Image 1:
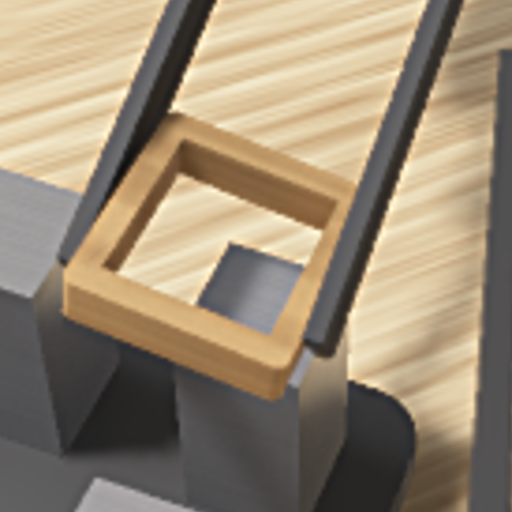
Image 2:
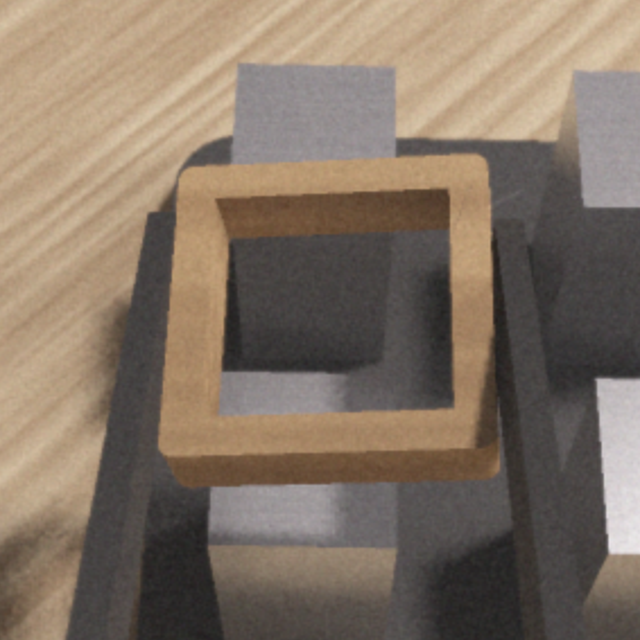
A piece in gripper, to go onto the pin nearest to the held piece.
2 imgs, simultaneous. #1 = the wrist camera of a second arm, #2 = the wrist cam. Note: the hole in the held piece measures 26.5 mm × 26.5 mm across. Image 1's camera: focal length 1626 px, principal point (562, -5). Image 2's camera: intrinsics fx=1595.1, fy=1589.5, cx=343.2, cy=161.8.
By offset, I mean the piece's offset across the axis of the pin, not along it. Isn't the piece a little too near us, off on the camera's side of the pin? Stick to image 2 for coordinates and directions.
No

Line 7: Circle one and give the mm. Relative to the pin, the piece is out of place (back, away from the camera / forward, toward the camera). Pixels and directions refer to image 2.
Back, away from the camera, 7.0 mm

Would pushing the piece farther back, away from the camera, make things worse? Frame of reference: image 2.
Yes

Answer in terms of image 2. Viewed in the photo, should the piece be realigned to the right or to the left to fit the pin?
Left

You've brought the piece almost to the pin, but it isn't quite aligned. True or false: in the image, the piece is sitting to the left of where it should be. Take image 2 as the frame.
False

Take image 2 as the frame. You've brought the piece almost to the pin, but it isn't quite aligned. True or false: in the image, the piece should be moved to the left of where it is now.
True

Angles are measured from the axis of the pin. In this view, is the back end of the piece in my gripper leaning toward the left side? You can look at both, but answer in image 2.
Yes
